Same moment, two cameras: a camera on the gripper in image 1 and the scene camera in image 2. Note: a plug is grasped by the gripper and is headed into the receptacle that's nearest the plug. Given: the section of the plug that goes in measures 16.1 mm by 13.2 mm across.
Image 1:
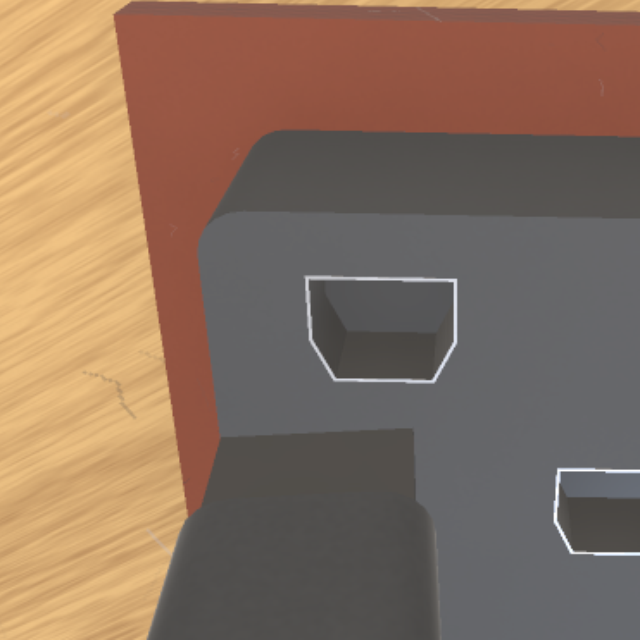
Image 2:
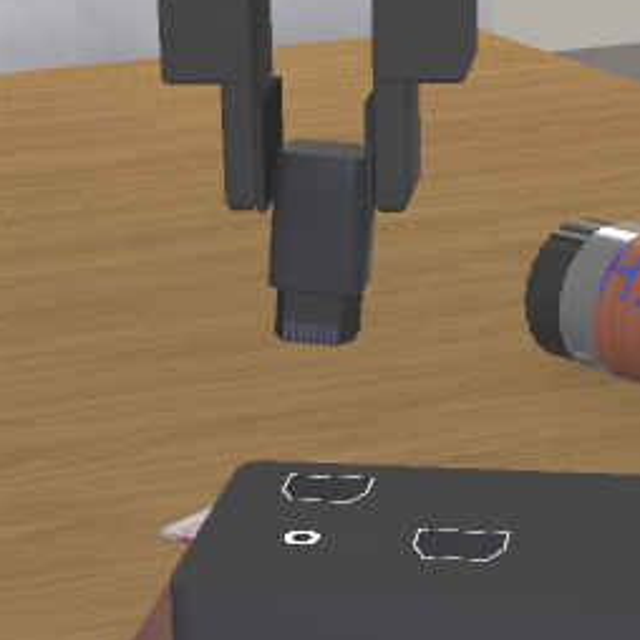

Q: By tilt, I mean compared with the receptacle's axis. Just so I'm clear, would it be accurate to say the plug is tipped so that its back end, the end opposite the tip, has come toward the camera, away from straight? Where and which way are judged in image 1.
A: Yes
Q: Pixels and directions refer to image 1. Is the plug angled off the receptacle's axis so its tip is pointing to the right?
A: no
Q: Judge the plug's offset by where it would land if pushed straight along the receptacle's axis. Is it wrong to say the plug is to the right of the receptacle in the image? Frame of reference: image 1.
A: Yes
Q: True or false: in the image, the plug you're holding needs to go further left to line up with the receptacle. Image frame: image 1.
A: False
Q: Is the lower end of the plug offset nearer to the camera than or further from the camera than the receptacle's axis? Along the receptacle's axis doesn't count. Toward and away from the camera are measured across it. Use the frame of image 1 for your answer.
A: nearer
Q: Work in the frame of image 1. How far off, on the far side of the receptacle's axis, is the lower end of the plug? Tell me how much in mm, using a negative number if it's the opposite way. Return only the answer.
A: -2.6
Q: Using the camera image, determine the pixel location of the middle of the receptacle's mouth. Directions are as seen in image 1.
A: (382, 330)
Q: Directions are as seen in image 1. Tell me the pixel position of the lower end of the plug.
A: (323, 493)
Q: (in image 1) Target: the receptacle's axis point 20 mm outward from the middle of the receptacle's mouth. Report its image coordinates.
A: (363, 440)
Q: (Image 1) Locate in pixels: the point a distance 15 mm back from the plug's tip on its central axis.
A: (308, 627)
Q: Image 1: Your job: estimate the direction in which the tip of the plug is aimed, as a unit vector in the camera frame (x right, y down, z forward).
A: [-0.08, -0.39, 0.92]
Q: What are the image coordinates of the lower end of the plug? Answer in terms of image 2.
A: (315, 335)
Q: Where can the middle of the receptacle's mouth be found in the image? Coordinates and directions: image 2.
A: (326, 488)
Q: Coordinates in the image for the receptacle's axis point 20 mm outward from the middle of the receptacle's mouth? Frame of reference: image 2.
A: (324, 394)
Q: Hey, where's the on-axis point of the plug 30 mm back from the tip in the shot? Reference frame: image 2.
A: (325, 185)
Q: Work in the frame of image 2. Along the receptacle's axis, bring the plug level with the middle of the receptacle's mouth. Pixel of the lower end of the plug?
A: (318, 483)
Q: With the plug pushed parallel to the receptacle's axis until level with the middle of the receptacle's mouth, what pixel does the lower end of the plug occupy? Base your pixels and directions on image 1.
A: (363, 308)
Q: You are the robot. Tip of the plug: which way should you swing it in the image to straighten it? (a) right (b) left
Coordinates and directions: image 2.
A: a
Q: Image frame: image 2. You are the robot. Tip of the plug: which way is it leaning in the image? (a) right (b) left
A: b
